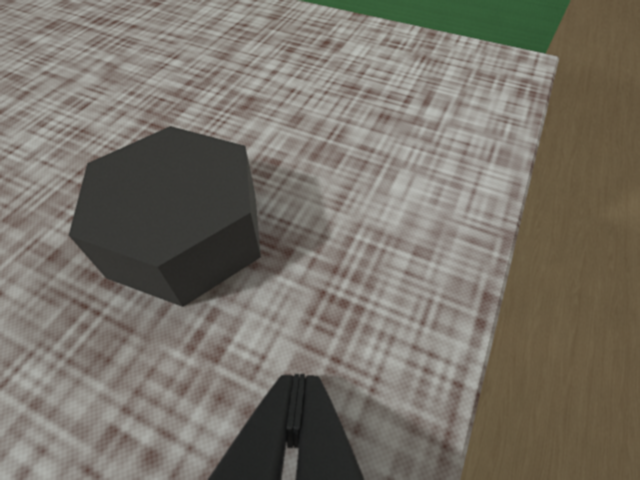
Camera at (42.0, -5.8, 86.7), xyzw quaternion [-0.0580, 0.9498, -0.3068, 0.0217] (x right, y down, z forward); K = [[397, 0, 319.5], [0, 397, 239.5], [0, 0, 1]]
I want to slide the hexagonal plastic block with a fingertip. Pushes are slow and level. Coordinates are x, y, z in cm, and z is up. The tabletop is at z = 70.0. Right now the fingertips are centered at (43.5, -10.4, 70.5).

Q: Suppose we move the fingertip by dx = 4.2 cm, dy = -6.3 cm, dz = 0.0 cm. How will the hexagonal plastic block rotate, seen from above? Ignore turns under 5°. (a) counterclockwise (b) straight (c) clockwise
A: a

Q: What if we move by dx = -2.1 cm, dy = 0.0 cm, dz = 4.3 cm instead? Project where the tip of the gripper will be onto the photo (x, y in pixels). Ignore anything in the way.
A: (359, 349)

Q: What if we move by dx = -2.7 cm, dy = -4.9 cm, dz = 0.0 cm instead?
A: (373, 281)

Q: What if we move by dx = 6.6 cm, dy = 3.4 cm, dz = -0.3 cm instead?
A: (108, 454)

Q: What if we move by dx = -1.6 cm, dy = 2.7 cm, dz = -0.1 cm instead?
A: (331, 465)
